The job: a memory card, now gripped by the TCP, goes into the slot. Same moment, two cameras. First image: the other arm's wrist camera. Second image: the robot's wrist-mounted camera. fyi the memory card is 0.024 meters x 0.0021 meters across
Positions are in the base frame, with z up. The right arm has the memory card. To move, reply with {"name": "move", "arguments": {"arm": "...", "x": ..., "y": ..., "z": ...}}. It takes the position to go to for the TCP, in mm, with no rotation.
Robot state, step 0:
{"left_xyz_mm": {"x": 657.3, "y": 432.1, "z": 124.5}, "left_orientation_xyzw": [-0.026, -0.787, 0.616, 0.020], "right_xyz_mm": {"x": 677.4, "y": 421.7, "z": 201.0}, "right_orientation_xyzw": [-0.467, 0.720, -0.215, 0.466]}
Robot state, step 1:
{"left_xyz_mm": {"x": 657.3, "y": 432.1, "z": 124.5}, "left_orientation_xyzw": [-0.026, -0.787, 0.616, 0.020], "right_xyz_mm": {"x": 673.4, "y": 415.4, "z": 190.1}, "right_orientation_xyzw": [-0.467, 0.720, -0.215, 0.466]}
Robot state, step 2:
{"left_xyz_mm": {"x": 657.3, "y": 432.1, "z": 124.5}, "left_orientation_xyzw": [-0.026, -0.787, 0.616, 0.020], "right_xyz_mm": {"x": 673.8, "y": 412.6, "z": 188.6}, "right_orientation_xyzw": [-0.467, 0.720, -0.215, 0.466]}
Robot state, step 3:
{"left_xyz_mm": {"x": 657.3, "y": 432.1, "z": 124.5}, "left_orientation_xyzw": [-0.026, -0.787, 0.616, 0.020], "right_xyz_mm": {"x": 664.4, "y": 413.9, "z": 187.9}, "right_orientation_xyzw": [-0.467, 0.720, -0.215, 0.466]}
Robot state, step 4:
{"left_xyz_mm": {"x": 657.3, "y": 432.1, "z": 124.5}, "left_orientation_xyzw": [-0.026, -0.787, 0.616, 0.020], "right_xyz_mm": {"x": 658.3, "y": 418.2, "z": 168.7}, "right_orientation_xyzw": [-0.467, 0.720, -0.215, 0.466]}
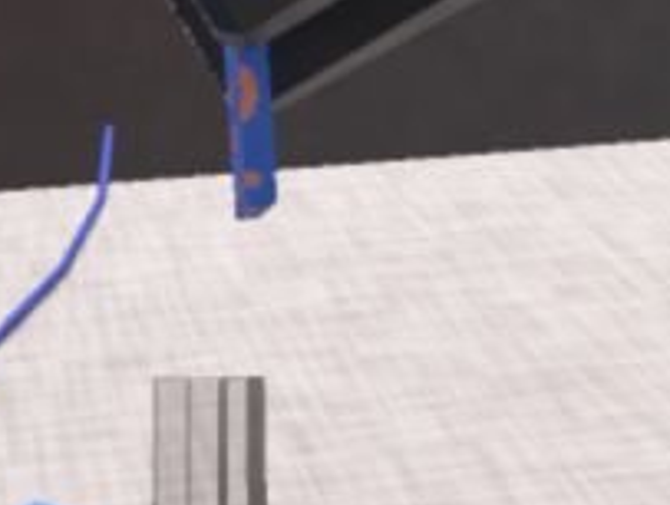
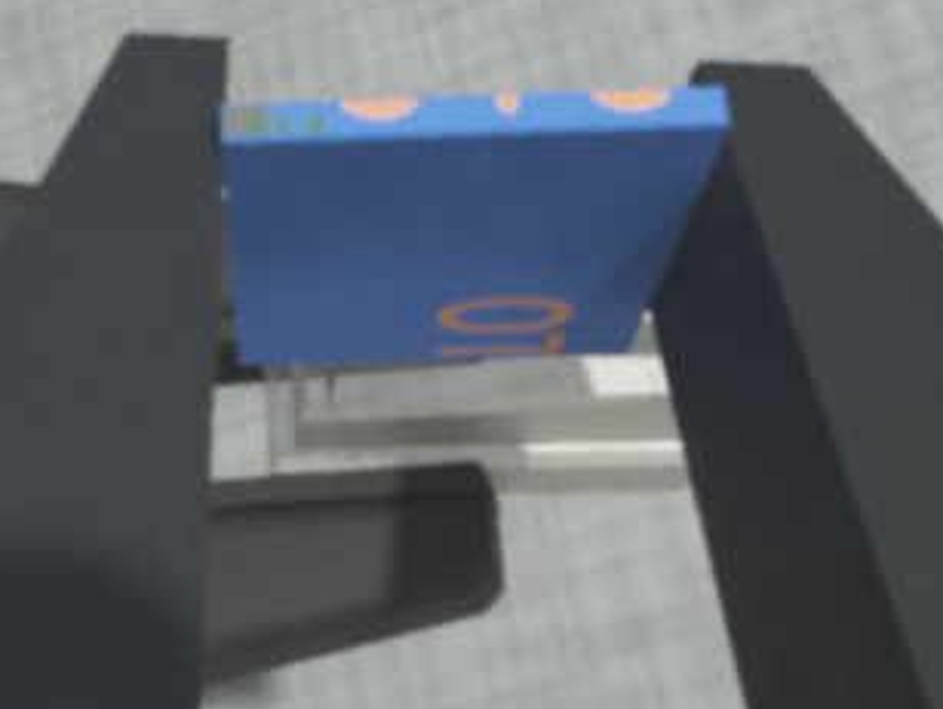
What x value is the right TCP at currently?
658.3
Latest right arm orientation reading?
[-0.467, 0.720, -0.215, 0.466]
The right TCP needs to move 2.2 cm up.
{"name": "move", "arguments": {"arm": "right", "x": 658.3, "y": 418.2, "z": 190.7}}
